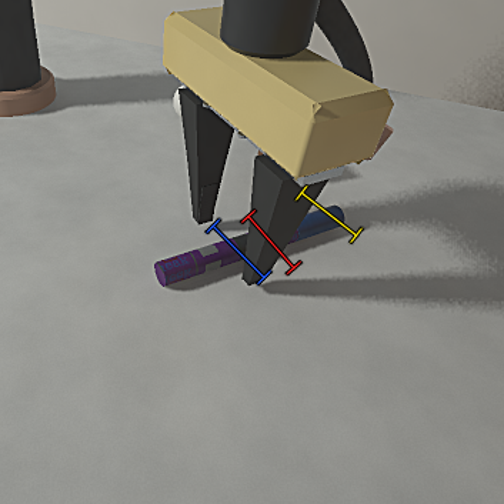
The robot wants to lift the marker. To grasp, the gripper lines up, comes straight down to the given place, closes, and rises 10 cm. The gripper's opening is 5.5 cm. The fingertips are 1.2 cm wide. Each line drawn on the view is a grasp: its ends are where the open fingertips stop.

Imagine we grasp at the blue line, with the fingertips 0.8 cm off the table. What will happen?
It's held firmly, and lifts cleanly.
